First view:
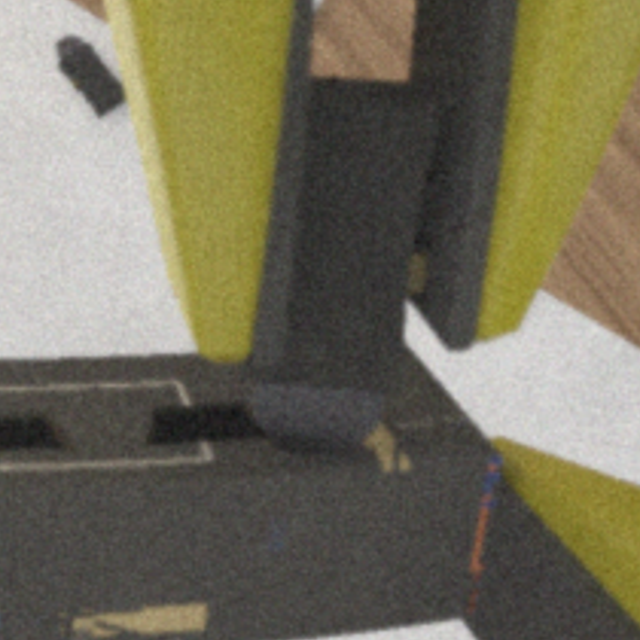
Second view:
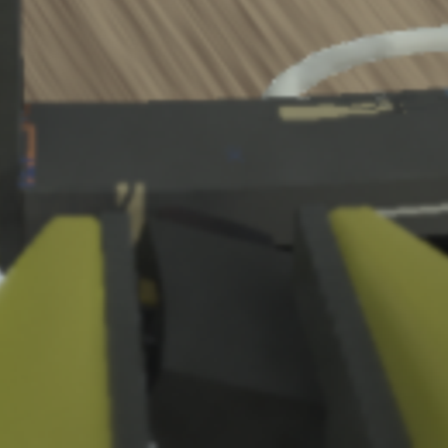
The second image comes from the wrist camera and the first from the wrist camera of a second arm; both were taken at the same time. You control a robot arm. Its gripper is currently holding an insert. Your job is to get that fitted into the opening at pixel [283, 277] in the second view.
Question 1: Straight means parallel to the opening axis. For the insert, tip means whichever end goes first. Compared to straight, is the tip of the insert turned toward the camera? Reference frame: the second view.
No
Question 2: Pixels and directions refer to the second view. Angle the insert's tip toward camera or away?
toward
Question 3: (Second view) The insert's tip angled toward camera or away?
away
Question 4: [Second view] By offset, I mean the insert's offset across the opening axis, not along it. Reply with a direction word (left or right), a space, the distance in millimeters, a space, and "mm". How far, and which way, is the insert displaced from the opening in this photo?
left 5.8 mm
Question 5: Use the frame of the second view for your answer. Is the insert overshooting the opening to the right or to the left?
left
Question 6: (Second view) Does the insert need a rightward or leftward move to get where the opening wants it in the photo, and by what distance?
Rightward, 5.8 mm
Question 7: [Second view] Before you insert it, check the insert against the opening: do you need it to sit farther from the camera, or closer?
Farther
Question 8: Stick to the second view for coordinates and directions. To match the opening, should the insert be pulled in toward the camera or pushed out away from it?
Pushed out
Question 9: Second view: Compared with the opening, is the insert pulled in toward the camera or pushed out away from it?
Pulled in
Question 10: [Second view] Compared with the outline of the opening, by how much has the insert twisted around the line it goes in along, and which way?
Clockwise, 18.9°.
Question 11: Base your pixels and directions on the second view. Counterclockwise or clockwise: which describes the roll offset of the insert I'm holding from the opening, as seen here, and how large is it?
Clockwise, 18.9°.
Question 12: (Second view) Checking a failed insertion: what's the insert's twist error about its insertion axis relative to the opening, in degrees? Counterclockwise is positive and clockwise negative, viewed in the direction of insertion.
-18.9°
